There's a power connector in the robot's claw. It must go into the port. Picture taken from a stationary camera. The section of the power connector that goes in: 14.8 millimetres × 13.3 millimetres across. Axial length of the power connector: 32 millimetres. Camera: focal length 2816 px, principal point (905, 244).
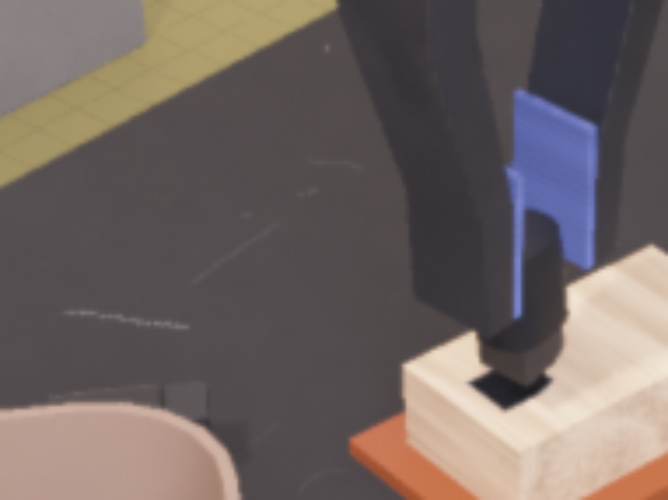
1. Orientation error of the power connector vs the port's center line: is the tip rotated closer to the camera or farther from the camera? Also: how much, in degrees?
farther, 3°
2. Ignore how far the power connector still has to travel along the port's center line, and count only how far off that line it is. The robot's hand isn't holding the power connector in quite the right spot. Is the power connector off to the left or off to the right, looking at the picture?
It's off to the right.
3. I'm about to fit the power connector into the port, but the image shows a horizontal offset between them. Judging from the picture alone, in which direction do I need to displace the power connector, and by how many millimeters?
Left, 2.9 mm.
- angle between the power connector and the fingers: 5°
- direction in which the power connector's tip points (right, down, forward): [-0.01, 0.80, 0.61]
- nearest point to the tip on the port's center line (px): (512, 357)
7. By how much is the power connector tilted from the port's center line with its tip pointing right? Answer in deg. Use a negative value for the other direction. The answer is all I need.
3
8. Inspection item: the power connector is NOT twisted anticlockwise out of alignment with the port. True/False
False
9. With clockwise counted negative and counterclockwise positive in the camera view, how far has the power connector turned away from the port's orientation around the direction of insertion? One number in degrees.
+10°
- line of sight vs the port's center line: 53°
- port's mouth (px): (512, 383)
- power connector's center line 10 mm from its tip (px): (522, 320)
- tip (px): (525, 357)
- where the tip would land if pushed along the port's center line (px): (526, 383)
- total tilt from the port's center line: 4°
